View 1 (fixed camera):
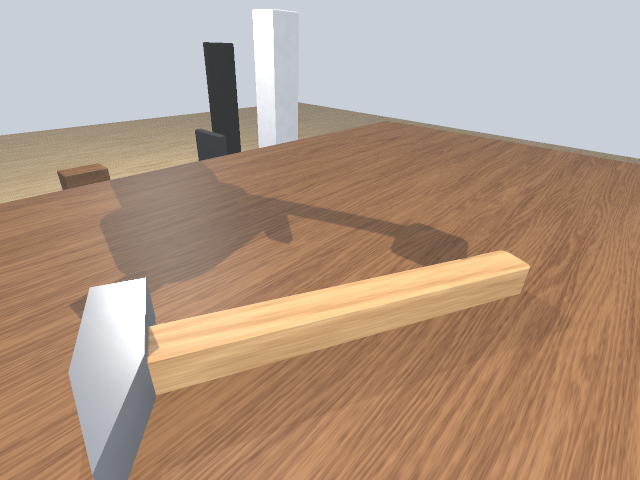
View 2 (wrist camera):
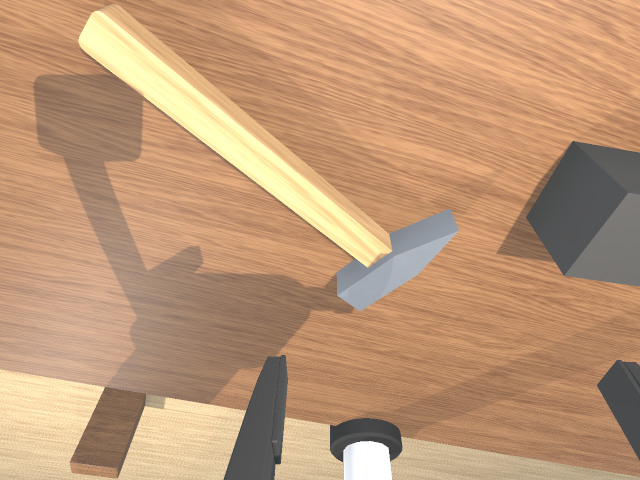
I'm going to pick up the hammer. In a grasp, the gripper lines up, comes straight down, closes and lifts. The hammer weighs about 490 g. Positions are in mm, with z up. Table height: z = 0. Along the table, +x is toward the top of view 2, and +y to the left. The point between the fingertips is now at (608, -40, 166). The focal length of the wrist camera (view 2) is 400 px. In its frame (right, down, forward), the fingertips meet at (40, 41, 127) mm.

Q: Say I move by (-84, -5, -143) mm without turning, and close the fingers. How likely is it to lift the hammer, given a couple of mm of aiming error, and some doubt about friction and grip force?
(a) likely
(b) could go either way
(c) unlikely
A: a

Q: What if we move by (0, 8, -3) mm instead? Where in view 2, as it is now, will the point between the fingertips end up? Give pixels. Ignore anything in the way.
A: (418, 361)

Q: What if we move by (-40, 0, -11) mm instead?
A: (419, 402)
